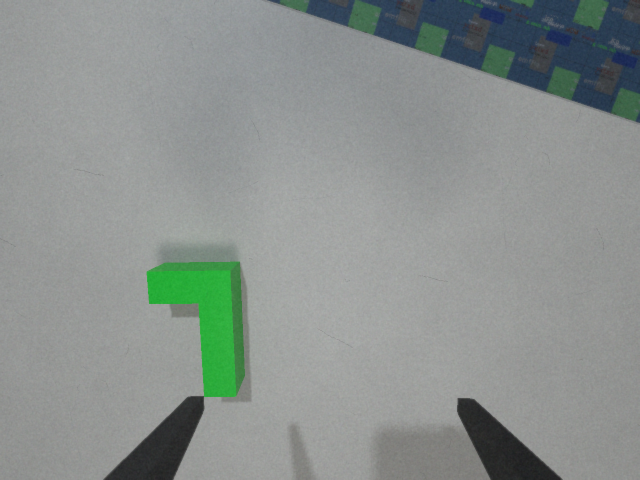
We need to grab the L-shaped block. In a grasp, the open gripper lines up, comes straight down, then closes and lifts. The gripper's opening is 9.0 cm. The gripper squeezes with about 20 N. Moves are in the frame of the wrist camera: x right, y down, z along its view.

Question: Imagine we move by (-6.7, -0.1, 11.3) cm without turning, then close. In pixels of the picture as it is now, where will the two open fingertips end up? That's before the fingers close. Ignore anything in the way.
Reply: (154, 326) and (291, 327)

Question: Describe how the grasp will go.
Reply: It's held firmly, and lifts cleanly.

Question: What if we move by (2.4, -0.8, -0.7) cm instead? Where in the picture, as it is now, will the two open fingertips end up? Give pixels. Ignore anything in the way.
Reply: (269, 389) and (537, 391)

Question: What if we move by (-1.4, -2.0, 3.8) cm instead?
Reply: (200, 323) and (397, 325)

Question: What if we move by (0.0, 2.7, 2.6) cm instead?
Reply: (223, 439) and (434, 441)

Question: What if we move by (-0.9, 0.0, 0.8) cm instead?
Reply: (187, 393) and (426, 395)

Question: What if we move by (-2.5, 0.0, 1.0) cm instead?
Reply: (147, 390) and (381, 392)

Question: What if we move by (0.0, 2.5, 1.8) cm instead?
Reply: (217, 444) and (441, 446)

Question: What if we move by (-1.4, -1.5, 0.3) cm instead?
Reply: (168, 358) and (415, 360)
